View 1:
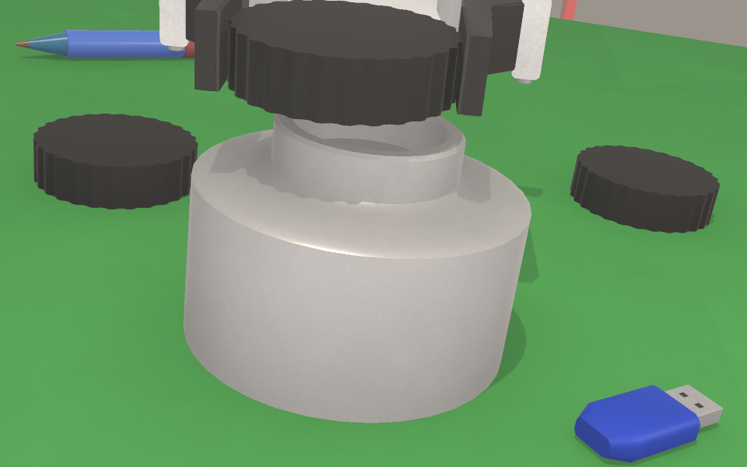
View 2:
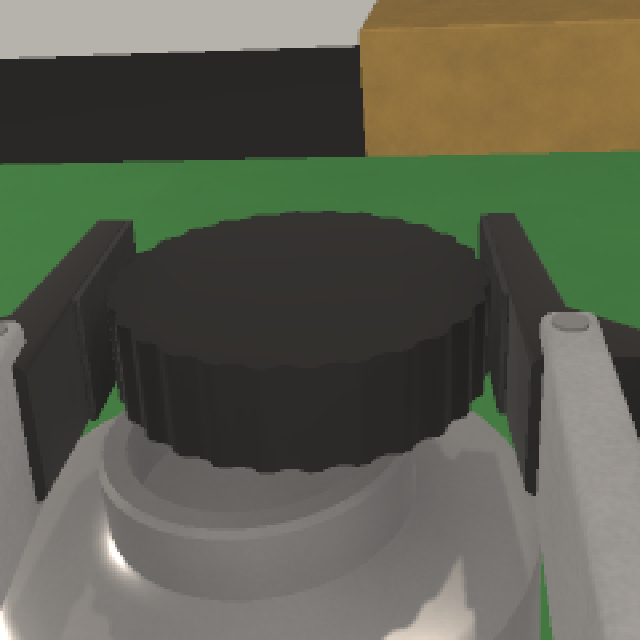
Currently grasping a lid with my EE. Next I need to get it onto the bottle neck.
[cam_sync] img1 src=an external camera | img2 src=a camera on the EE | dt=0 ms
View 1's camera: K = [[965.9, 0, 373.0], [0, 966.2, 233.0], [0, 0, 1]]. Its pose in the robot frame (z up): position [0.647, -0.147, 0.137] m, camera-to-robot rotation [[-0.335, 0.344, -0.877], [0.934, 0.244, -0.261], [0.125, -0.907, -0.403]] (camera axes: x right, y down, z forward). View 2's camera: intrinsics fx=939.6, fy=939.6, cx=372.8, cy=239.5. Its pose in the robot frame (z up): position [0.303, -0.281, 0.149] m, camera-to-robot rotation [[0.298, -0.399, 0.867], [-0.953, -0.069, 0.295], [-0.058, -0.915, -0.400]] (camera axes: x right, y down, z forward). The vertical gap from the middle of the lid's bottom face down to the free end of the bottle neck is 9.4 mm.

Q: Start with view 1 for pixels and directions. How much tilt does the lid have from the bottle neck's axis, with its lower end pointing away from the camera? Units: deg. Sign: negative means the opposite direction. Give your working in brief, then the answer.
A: Lower end at (342, 87)
10 mm back along its center line: (344, 48)
If it were straight, that would be at (346, 48)
The difference has a component of 0.3 px nearer to the camera
At about 0.93 px/mm, that's 0.3 / 0.93 = 0.3 mm
Its upper end leans asin(0.3 / 10) = 2° that way, so its lower end points further from the camera
Answer: 2

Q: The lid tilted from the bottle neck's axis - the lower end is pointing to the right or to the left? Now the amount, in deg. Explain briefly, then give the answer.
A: Lower end at (342, 87)
10 mm back along its center line: (344, 48)
If it were straight, that would be at (346, 48)
The difference has a component of 1.6 px to the left
At about 4.01 px/mm, that's 1.6 / 4.01 = 0.4 mm
Its upper end leans asin(0.4 / 10) = 2° that way, so its lower end points to the right
Answer: 2° right

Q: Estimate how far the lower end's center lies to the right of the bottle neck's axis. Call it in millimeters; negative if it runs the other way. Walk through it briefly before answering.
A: Lower end at (342, 87), bottle neck at (371, 123)
Gap along the axis ≈ 9.4 mm
Pushed straight on, it lands at (338, 122)
Its miss has a component of 32.8 px to the left
Scale that way ≈ 3.86 px/mm
Offset = 32.8 / 3.86 = 8.5 mm
Answer: -8.5

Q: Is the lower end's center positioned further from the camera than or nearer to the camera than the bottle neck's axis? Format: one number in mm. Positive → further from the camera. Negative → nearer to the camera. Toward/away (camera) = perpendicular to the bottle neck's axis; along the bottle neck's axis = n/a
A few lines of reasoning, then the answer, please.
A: View 1: lower end at (342, 87), bottle neck at (371, 123)
View 2: lower end at (305, 364), bottle neck at (256, 426)
Let g be the gap along the axis, d the offset away from view 1's camera, and s the offset to the right in view 1
s ≈ -8.5 mm
In view 1 it looks 8.2 mm out along the axis: 0.95 g + 0.3 d + 0.01 s = 8.2
In view 2 it looks 8.5 mm out along the axis: 0.83 g - 0.55 d + 0.09 s = 8.5
Solving: g = 9.5 mm, d = -2.5 mm
Answer: -2.5
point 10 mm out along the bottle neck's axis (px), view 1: (375, 86)
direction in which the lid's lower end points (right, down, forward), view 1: [-0.08, 0.90, 0.43]
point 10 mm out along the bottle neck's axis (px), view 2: (250, 373)
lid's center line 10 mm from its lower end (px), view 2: (302, 307)
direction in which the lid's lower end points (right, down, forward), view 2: [0.02, 0.93, 0.37]
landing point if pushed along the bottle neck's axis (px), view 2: (310, 414)
